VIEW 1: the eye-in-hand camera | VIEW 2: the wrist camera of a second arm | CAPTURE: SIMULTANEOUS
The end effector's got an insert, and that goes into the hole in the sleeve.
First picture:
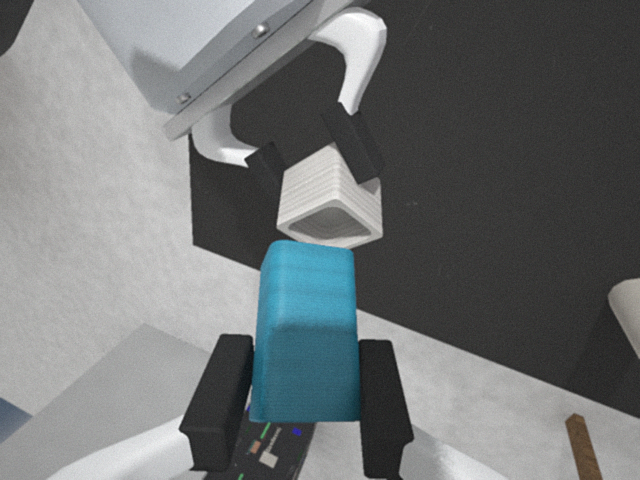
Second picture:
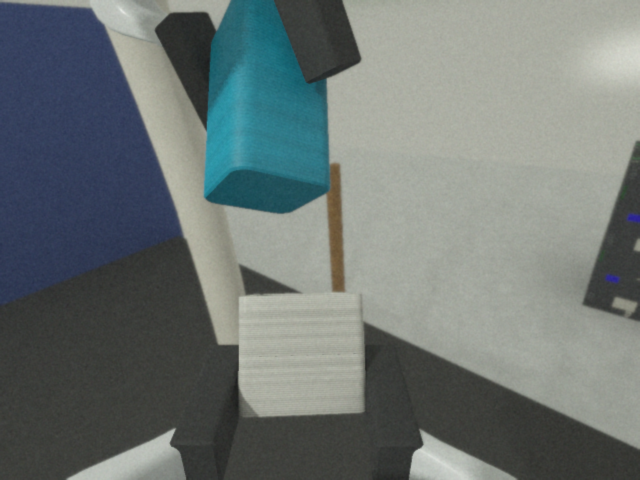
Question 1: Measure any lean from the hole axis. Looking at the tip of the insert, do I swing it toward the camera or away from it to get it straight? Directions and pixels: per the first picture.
Away
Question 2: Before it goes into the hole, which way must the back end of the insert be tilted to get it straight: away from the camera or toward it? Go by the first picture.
The back end must be tilted 4° toward the camera.
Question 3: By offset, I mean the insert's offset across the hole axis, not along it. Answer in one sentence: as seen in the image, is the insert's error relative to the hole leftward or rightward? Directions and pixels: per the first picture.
Its error is leftward.
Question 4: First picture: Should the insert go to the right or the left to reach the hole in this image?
The right
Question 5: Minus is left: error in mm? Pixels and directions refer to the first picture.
-6.8 mm
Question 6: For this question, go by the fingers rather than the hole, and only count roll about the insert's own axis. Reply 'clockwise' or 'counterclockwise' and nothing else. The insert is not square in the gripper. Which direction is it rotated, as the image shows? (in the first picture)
clockwise
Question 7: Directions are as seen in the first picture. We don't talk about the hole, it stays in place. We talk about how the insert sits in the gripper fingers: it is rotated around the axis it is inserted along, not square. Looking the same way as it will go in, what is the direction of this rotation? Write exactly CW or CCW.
CW
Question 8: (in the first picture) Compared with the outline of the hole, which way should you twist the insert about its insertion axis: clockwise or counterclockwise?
Twist it clockwise.
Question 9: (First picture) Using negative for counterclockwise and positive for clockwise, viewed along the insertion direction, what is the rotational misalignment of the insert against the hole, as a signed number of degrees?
-32°
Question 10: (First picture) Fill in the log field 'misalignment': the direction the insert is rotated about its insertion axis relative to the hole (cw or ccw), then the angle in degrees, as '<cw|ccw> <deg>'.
ccw 32
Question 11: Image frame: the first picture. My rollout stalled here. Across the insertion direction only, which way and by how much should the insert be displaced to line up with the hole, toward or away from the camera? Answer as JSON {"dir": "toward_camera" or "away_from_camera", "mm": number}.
{"dir": "away_from_camera", "mm": 17.6}
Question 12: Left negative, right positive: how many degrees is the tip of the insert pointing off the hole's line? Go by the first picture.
-3°
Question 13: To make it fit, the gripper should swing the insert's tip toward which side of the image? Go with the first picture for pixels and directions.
Right
